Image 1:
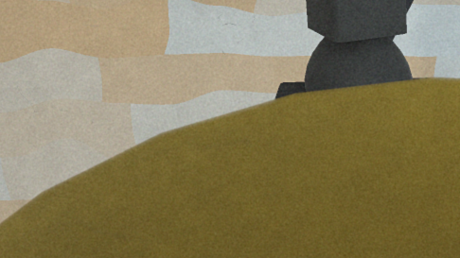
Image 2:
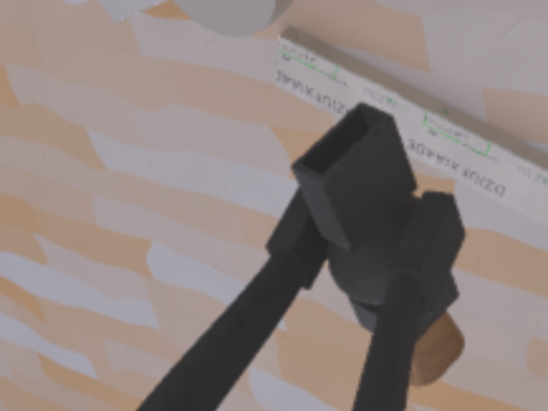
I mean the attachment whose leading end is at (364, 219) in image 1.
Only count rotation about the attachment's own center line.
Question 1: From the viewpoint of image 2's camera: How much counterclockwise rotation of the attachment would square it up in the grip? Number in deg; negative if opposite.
20

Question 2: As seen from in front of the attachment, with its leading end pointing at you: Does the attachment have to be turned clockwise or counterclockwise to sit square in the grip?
counterclockwise

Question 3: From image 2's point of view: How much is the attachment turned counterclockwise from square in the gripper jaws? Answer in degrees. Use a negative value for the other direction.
-20

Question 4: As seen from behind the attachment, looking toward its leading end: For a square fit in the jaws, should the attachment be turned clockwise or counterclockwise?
clockwise
